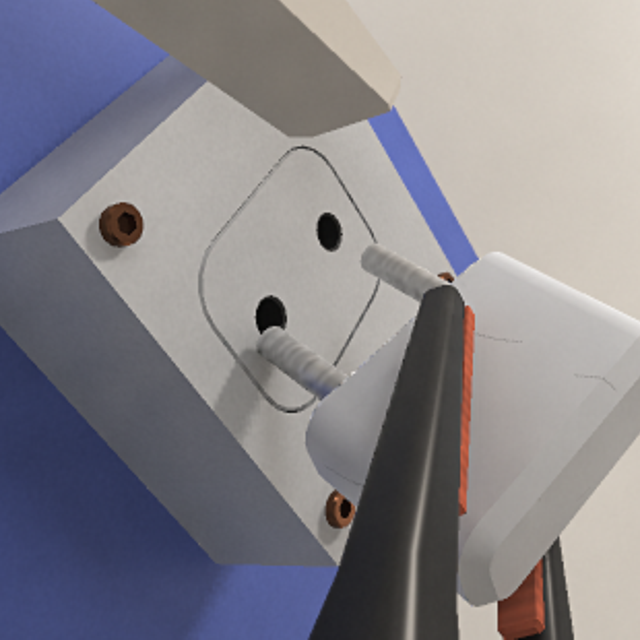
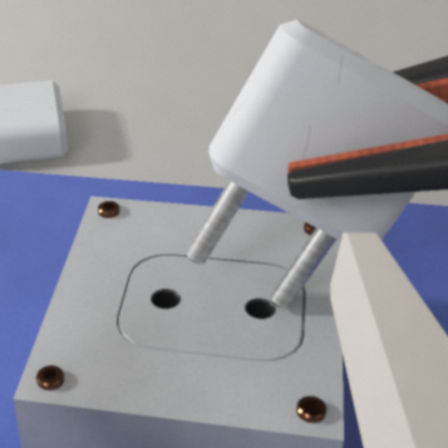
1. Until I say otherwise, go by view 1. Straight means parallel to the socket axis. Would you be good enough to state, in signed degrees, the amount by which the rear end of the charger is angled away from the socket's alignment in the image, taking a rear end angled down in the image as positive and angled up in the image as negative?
+29°
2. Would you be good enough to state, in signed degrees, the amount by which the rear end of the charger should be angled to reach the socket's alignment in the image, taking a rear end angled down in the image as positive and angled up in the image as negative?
-29°
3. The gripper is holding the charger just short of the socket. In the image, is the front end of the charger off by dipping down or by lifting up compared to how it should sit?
up
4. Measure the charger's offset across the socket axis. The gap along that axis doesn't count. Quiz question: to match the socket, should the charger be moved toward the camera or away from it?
Away from it
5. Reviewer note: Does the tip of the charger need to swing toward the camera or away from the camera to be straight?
The tip needs to swing 12° toward the camera.
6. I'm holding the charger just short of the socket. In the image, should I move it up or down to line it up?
up
